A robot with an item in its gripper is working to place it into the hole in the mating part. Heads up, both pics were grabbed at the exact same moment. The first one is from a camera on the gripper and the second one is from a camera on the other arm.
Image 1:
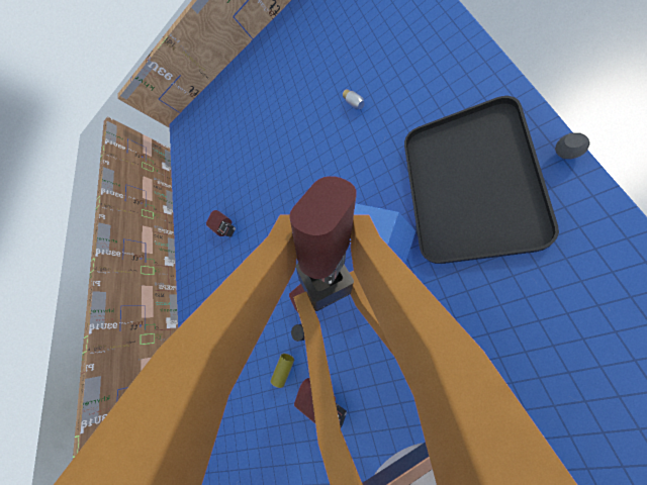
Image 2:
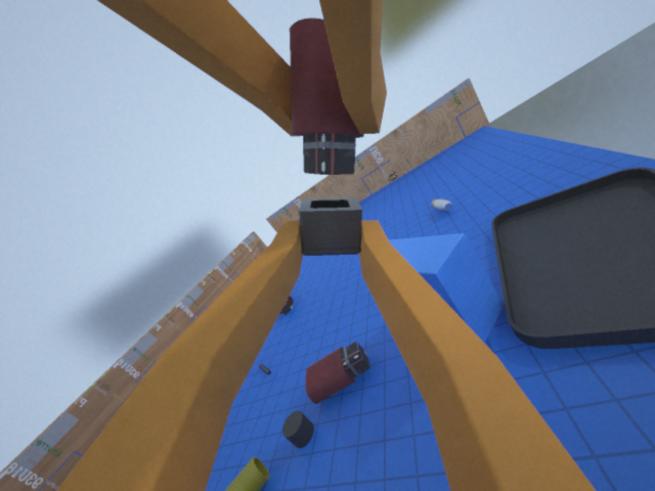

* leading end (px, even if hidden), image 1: (324, 266)
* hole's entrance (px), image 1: (324, 273)
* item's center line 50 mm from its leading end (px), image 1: (324, 215)
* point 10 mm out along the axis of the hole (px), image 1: (324, 267)
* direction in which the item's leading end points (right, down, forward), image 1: [-0.01, 0.56, 0.83]
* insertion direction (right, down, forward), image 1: [0.00, 0.50, 0.86]
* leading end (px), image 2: (328, 173)
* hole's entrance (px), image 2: (329, 203)
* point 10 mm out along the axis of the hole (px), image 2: (329, 184)
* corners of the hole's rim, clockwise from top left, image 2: (311, 200), (347, 199), (350, 207), (309, 208)
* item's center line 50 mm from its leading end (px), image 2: (330, 59)
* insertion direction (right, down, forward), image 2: [0.02, 0.93, 0.35]
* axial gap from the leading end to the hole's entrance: 15.8 mm
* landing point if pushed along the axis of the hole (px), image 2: (329, 204)
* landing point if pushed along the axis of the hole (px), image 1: (325, 275)
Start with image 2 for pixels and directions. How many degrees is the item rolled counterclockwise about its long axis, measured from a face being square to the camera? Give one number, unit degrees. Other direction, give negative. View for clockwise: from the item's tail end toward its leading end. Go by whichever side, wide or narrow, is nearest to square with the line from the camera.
34
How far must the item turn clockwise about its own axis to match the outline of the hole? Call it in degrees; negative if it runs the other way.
32
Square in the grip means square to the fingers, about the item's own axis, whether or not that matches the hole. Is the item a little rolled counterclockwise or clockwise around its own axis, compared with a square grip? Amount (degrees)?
clockwise, 30 degrees
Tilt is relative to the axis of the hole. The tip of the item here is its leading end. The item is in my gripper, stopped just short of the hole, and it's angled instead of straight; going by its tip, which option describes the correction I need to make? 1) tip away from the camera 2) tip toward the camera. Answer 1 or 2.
1
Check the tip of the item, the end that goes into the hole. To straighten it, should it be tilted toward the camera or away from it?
Away from it
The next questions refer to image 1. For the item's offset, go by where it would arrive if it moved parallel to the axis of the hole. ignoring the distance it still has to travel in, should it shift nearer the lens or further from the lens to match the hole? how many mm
further from the lens, 1.8 mm
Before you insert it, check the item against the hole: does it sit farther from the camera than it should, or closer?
Closer
